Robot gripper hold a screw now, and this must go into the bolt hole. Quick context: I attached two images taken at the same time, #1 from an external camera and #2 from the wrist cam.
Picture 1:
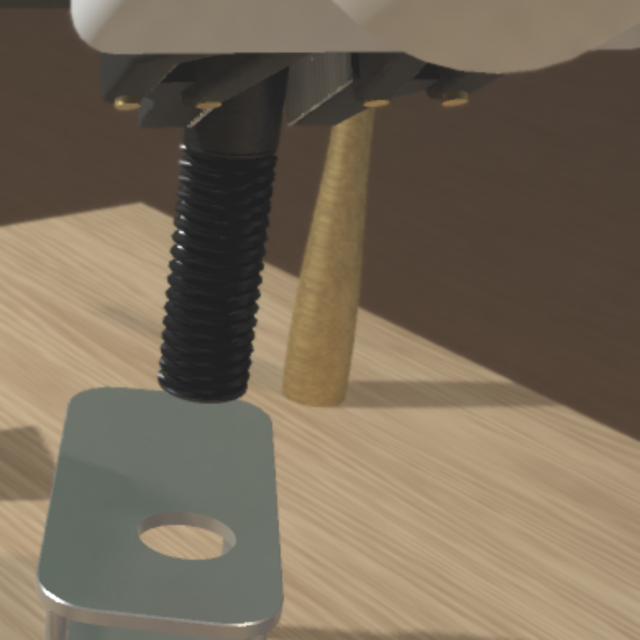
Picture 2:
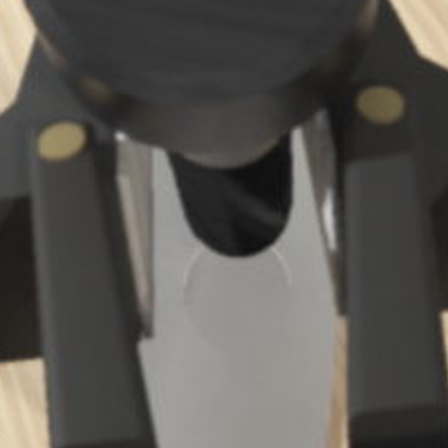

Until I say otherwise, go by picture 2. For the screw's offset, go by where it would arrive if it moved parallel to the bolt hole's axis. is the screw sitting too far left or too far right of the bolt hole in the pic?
too far right

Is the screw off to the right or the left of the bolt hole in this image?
The right

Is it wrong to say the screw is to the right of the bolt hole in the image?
No

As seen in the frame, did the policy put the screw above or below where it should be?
Above

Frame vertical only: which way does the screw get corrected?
Toward the bottom
